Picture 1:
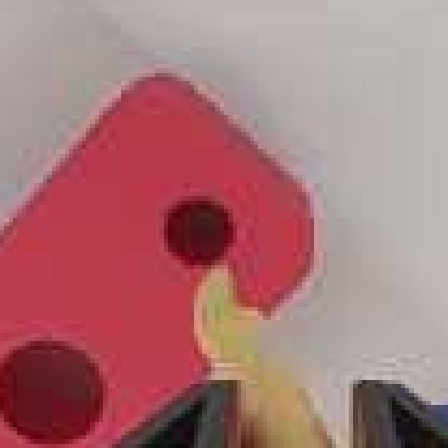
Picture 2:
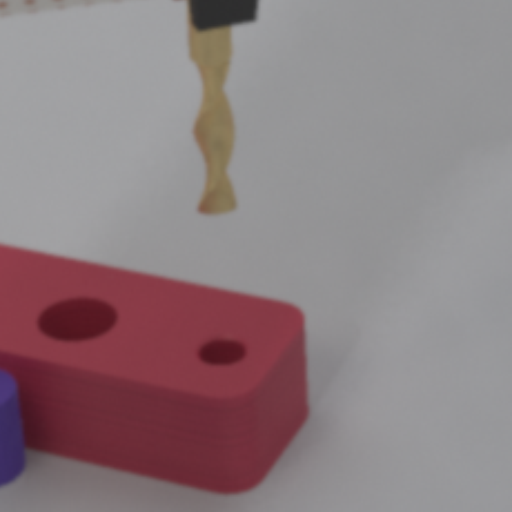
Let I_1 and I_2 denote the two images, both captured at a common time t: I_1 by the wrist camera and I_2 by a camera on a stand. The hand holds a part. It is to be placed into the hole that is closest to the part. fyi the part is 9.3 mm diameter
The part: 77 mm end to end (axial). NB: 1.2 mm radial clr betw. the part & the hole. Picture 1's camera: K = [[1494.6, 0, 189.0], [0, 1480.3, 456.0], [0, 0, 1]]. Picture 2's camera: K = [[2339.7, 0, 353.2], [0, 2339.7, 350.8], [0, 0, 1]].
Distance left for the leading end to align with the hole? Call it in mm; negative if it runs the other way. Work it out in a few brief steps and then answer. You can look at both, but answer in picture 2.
Leading end at (216, 208), hole at (222, 350)
Gap along the axis ≈ 42.2 mm
Pushed straight in, it lands at (227, 361)
Its miss has a component of 4.4 px right
Scale that way ≈ 4.2 px/mm
Offset = 4.4 / 4.2 = 1.0 mm
Final answer: 1.0

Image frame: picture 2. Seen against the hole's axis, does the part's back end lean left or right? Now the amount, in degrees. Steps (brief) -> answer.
Leading end at (216, 208)
30 mm back along its center line: (212, 103)
If it were straight, that would be at (208, 90)
The difference has a component of 2.9 px right
At about 4.57 px/mm, that's 2.9 / 4.57 = 0.6 mm
Its back end leans asin(0.6 / 30) = 1° that way, so its leading end points left
Final answer: right, 1°

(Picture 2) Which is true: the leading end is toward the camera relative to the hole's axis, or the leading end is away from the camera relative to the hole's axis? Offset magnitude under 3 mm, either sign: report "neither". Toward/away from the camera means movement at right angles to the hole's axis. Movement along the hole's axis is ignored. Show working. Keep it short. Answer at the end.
Picture 2: leading end at (216, 208), hole at (222, 350)
Picture 1: leading end at (216, 296), hole at (198, 232)
Let g be the gap along the axis, d the offset away from picture 2's camera, and s the offset to the right in picture 2
s ≈ 1.0 mm
In picture 2 it looks 32.2 mm out along the axis: 0.83 g + 0.56 d = 32.2
In picture 1 it looks 5.1 mm across the axis (right is positive): -1.0 d - 0.03 s = 5.1
Solving: g = 42.3 mm, d = -5.1 mm
Final answer: toward

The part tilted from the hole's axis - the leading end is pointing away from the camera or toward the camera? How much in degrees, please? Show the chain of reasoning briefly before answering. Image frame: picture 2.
If it were straight, the part would be seen about 60° from end-on
It's seen about 50° from end-on
Its back end leans 60 - 50 = 10° toward the camera, so its leading end points away from the camera
Final answer: away, 10°
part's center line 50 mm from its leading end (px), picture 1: (272, 418)
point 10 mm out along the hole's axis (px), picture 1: (194, 245)
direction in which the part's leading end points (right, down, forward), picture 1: [-0.11, -0.37, 0.92]
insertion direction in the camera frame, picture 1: [0.07, -0.35, 0.93]
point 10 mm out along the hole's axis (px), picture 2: (219, 315)
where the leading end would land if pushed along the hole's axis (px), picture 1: (229, 234)
